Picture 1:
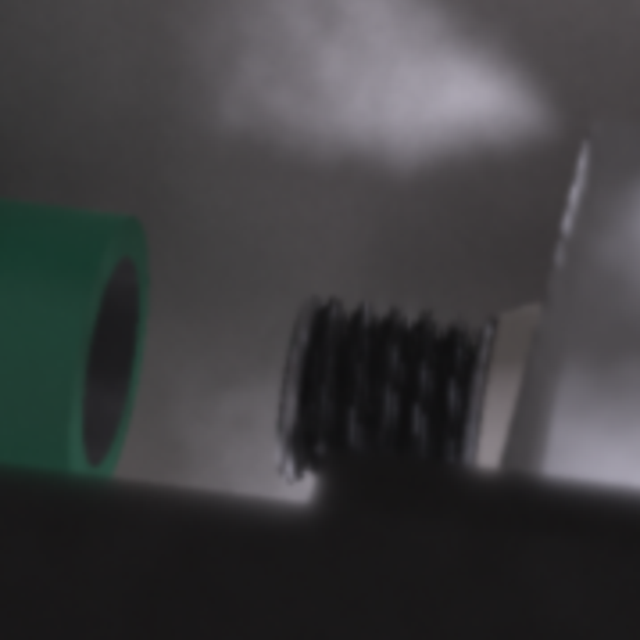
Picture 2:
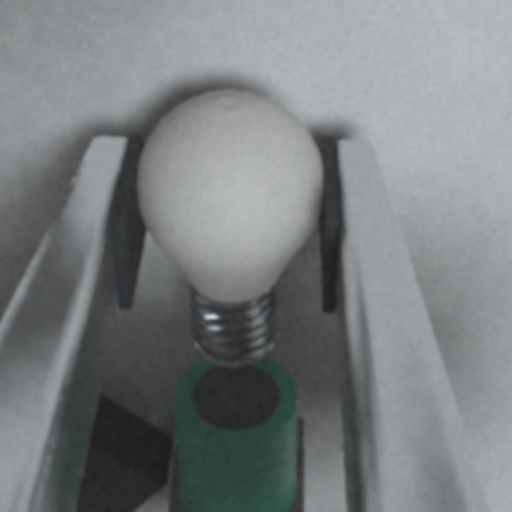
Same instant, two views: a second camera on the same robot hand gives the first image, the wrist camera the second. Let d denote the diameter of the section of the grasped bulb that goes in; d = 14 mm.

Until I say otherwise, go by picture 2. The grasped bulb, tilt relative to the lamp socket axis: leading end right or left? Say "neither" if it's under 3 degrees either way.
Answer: neither
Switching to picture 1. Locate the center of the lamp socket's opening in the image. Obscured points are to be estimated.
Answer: [111, 361]
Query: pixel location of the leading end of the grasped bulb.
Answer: [294, 387]
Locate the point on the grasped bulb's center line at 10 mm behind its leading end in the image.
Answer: [433, 404]
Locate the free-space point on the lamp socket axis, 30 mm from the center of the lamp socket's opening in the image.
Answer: [527, 416]
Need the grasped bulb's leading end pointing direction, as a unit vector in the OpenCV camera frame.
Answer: [-0.99, -0.13, -0.03]
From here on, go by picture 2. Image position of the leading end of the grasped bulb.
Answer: [234, 338]
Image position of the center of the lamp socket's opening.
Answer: [235, 395]
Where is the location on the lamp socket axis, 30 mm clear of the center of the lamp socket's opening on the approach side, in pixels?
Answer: [233, 256]
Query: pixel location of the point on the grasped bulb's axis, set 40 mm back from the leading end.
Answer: [229, 132]
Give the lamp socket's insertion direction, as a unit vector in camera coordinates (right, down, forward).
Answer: [0.01, 0.87, 0.50]
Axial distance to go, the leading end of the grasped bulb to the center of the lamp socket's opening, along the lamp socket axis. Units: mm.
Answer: 13.2 mm
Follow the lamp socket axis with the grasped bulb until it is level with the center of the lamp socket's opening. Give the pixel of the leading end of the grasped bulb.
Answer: [235, 396]
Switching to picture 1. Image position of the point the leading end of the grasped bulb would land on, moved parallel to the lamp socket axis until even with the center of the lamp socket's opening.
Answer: [111, 362]
